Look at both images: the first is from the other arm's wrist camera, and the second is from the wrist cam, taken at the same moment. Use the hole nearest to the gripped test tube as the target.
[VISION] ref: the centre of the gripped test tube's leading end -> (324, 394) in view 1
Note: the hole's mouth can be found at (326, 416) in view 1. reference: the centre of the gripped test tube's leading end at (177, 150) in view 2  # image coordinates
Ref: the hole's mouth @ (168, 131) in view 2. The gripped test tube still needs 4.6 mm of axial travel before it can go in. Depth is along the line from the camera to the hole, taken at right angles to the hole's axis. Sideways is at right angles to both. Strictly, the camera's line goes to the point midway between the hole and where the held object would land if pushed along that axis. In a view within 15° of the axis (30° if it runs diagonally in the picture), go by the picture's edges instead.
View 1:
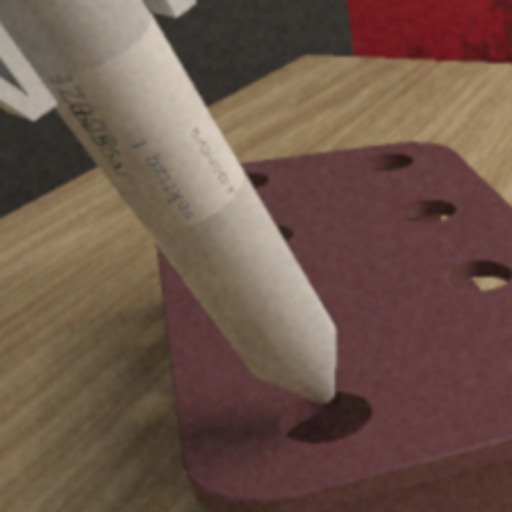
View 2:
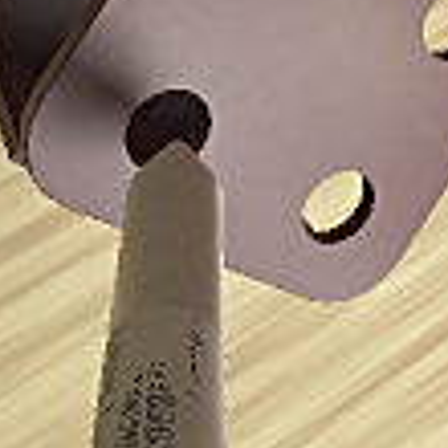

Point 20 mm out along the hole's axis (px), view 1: (306, 308)
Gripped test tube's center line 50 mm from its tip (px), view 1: (156, 140)
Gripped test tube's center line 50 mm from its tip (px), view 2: (161, 412)
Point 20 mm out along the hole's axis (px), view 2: (214, 200)
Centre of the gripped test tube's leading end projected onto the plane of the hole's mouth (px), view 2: (167, 135)
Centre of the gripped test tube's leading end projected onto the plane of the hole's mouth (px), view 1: (328, 418)
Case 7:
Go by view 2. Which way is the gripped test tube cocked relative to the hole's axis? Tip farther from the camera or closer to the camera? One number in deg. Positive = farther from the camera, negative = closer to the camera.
10
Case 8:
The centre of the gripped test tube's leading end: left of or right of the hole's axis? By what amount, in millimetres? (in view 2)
Left, 0.5 mm
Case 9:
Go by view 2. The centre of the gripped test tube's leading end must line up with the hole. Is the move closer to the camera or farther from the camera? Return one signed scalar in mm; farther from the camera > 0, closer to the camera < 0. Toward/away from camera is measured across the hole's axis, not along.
-0.5
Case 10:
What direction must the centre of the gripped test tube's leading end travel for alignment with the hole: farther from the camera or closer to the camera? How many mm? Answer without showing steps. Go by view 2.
Closer, 0.5 mm
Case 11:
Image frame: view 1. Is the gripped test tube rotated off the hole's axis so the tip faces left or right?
Right
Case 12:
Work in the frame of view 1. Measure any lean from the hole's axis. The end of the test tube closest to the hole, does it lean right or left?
It leans right.
